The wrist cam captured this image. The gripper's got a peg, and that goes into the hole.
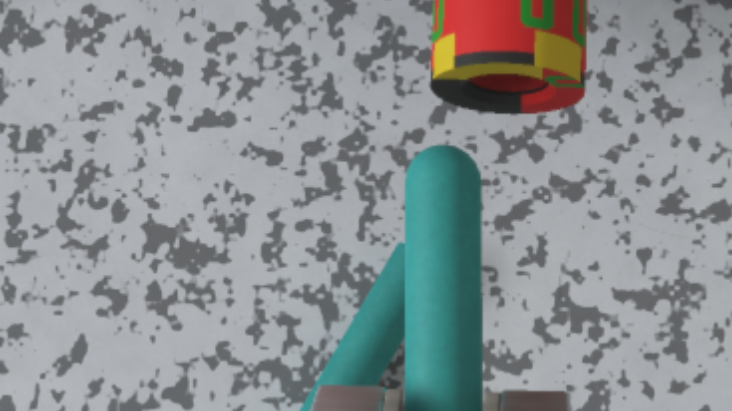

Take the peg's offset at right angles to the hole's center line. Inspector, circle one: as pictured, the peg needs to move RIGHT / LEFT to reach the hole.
Right
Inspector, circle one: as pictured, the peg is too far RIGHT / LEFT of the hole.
Left
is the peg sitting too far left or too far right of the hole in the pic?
too far left
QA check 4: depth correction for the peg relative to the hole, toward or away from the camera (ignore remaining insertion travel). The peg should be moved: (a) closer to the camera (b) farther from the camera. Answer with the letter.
b
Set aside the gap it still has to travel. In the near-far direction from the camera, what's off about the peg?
It's too near the camera.
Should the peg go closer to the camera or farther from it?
Farther
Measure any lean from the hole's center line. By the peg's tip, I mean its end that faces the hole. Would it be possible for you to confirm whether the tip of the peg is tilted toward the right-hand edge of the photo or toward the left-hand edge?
It is tilted toward the left-hand edge.
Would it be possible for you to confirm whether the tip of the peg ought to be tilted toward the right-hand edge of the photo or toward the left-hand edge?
It ought to be tilted toward the right-hand edge.
